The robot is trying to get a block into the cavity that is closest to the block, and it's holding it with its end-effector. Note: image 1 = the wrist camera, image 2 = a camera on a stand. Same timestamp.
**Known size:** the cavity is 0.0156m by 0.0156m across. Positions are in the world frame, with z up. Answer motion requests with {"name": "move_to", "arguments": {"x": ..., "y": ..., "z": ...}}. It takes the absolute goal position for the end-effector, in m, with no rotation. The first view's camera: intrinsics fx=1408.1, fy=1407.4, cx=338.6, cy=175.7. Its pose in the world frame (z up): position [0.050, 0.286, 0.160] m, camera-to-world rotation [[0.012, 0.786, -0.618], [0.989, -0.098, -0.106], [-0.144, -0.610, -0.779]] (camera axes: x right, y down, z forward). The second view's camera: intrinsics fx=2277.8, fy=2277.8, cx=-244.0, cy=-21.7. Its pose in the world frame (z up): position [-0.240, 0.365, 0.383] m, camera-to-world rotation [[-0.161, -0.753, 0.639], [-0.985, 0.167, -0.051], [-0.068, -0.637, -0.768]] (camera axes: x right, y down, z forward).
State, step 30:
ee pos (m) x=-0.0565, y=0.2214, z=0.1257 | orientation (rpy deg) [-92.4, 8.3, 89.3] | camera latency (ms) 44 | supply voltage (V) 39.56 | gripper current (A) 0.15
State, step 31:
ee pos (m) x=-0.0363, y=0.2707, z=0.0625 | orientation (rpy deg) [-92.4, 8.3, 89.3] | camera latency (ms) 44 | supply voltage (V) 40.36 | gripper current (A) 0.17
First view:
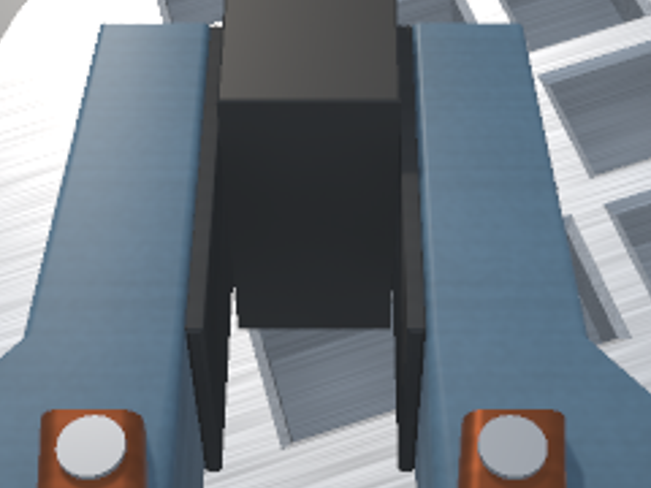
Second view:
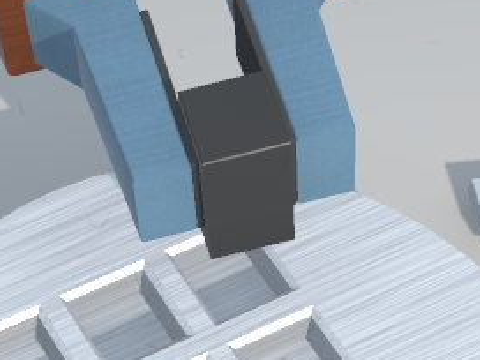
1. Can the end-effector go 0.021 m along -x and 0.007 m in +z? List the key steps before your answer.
Now at x=-0.0363, y=0.2707, z=0.0625
Move by x=-0.0210, y=0.0000, z=0.0070
x: -0.0363 - 0.0210 = -0.0573
y: 0.2707 + 0.0000 = 0.2707
z: 0.0625 + 0.0070 = 0.0695
Answer: {"name": "move_to", "arguments": {"x": -0.0573, "y": 0.2707, "z": 0.0695}}
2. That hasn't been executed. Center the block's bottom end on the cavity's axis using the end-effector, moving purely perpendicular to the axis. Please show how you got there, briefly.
Now at x=-0.0363, y=0.2707, z=0.0625
Move by x=-0.0002, y=0.0000, z=0.0000
x: -0.0363 - 0.0002 = -0.0365
y: 0.2707 + 0.0000 = 0.2707
z: 0.0625 + 0.0000 = 0.0625
Answer: {"name": "move_to", "arguments": {"x": -0.0365, "y": 0.2707, "z": 0.0625}}
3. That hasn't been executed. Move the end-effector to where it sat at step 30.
{"name": "move_to", "arguments": {"x": -0.0565, "y": 0.2214, "z": 0.1257}}
